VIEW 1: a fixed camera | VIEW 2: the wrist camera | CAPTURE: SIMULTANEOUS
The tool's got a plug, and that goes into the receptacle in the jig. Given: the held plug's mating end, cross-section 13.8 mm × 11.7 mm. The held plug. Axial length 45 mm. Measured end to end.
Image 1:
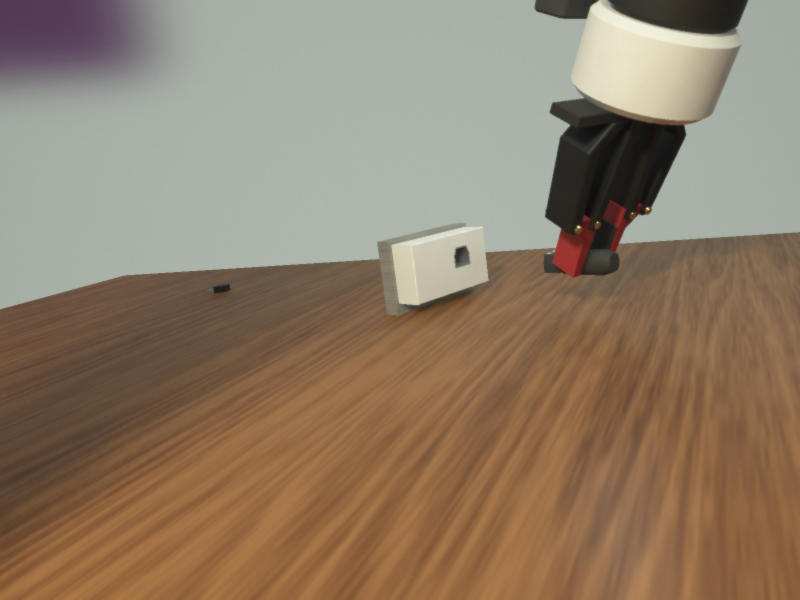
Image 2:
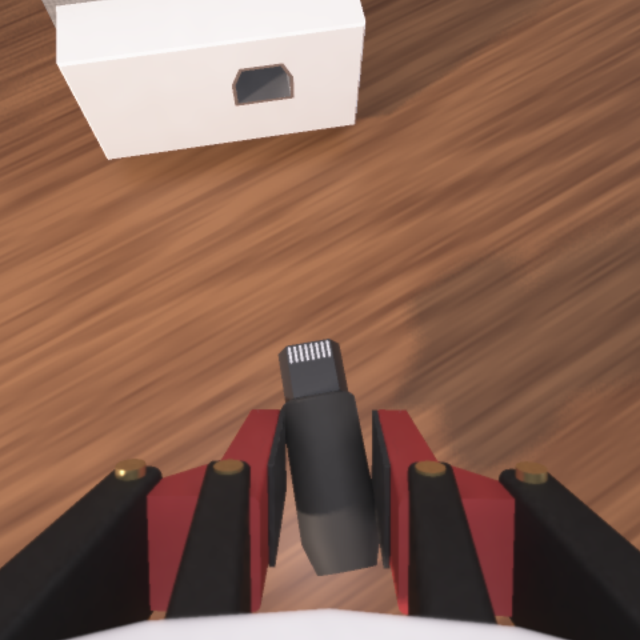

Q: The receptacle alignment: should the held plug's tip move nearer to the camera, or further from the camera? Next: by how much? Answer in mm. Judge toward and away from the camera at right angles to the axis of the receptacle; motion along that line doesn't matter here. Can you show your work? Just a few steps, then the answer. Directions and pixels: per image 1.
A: Image 1: tip at [549, 261], receptacle at [461, 256]
Image 2: tip at [308, 349], receptacle at [263, 84]
Let g be the gap along the axis, d the offset away from image 1's camera, and s the offset downward in image 1
s ≈ 2.2 mm
In image 1 it looks 55.5 mm out along the axis: 0.75 g + 0.66 d = 55.5
In image 2 it looks -0.1 mm across the axis (right is positive): 0.97 d - 0.25 s = -0.1
Solving: g = 73.6 mm, d = 0.5 mm
=> 0.5 mm nearer
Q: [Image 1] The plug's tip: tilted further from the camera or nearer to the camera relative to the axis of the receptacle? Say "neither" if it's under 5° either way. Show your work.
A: If it were straight, the plug would be seen about 56° from end-on
It's seen about 56° from end-on
Its tail end leans 56 - 56 = 0°
=> neither
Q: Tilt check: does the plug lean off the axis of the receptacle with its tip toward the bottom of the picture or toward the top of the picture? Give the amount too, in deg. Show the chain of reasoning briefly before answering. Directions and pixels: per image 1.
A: Tip at [549, 261]
30 mm back along its center line: [591, 262]
If it were straight, that would be at [591, 262]
The difference has a component of 0.0 px toward the bottom of the picture
At about 1.66 px/mm, that's 0.0 / 1.66 = 0.0 mm
Its tail end leans asin(0.0 / 30) = 0° that way
=> 0°
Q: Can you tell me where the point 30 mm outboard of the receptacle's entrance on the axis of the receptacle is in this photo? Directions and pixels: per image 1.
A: [495, 256]
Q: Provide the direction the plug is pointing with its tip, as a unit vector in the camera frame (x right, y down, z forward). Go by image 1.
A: [-0.69, -0.06, 0.72]
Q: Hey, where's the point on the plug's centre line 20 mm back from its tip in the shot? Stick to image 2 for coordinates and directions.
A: [324, 439]
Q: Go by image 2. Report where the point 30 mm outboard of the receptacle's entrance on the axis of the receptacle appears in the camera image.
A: [279, 179]
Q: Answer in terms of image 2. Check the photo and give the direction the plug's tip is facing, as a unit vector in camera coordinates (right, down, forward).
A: [-0.16, -0.90, 0.40]
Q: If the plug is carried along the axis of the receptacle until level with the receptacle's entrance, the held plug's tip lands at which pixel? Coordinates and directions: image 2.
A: [263, 90]
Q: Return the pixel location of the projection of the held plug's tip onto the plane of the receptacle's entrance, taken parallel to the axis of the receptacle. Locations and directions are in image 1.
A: [462, 259]
